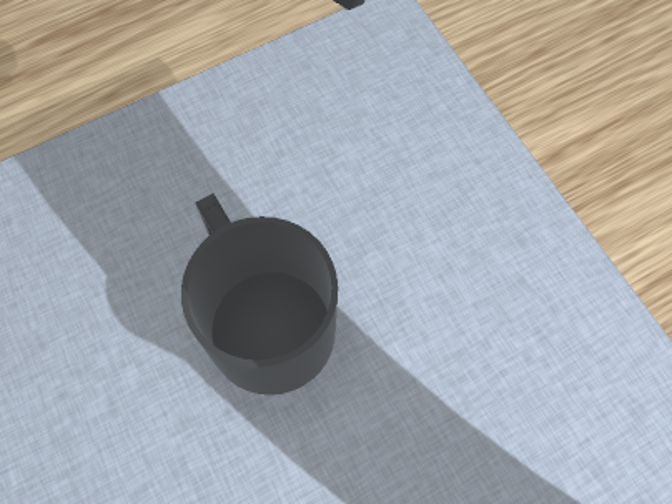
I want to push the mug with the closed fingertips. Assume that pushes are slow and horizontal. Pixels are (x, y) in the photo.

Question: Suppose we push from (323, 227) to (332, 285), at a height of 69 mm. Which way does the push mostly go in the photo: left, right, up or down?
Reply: down

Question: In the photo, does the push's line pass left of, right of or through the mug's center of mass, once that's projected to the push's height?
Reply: Right of it

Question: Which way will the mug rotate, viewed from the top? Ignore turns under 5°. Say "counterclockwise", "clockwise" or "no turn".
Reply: clockwise
